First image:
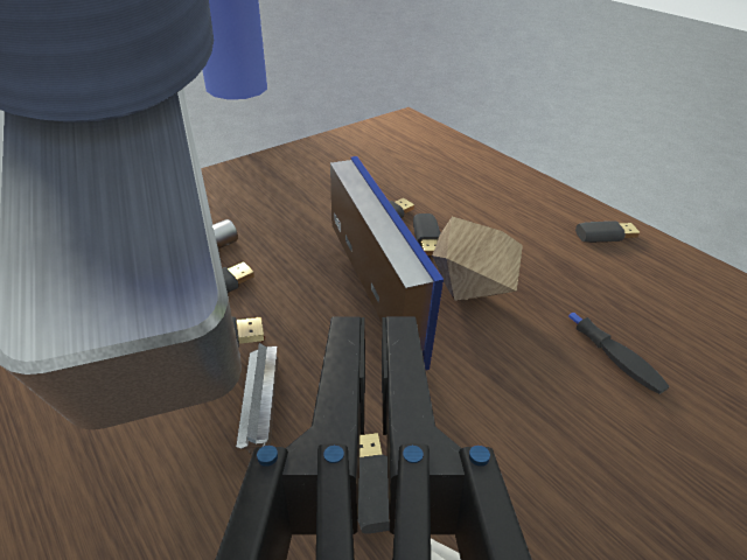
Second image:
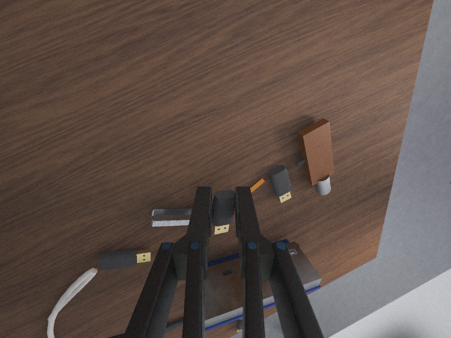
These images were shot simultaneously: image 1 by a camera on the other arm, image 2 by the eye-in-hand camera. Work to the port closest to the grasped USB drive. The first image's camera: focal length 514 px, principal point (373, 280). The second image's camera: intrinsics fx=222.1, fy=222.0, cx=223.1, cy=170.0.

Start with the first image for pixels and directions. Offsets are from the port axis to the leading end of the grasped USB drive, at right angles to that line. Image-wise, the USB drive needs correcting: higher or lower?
Higher
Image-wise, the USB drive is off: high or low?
Low
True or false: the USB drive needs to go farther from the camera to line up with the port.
True
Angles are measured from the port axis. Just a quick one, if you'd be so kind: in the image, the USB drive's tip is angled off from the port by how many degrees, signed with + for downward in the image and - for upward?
+5°
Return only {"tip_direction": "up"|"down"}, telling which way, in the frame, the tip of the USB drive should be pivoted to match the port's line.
{"tip_direction": "up"}
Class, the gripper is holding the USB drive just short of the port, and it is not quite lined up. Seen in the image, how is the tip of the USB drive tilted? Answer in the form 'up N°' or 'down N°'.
down 5°
